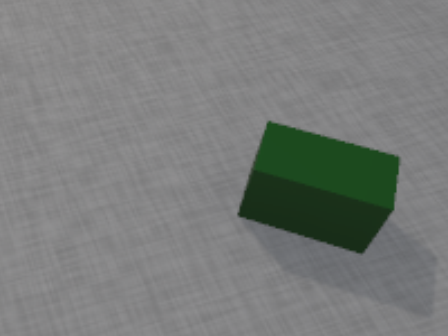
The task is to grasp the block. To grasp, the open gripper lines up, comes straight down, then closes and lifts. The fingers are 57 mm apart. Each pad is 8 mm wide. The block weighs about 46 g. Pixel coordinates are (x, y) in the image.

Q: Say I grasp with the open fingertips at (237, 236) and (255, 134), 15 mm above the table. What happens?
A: It's held firmly, and lifts cleanly.
